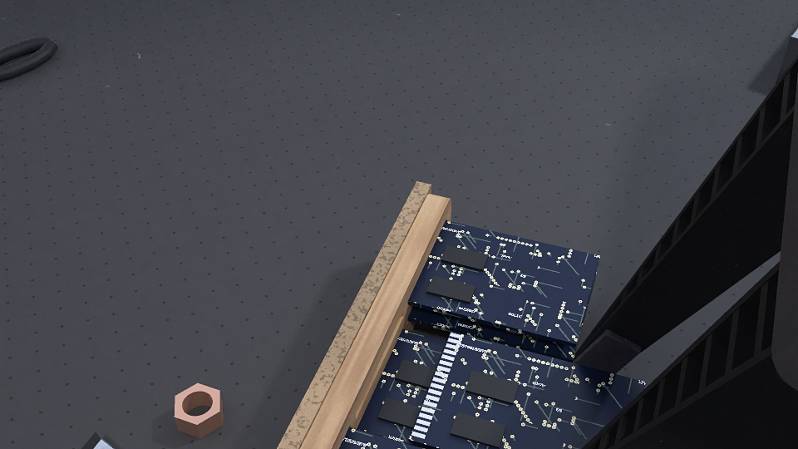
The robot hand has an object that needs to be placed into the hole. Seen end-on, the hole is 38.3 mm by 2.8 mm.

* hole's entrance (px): [380, 361]
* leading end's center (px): [430, 384]
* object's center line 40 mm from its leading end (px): [574, 424]
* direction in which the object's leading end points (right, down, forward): [-0.94, -0.22, 0.25]
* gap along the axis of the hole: 14.5 mm
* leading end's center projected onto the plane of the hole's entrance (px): [380, 370]
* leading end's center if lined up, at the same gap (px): [430, 375]
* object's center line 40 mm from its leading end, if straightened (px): [574, 424]

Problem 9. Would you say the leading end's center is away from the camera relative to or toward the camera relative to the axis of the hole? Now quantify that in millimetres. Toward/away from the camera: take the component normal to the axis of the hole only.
away, 2.2 mm

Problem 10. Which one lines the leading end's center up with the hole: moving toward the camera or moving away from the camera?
toward

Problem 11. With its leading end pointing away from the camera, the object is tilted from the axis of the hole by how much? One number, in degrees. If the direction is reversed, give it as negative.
0

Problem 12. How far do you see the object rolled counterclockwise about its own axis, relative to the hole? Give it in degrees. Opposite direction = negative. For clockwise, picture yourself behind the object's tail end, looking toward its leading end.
4

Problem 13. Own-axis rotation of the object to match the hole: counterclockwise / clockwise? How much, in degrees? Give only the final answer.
clockwise, 4°
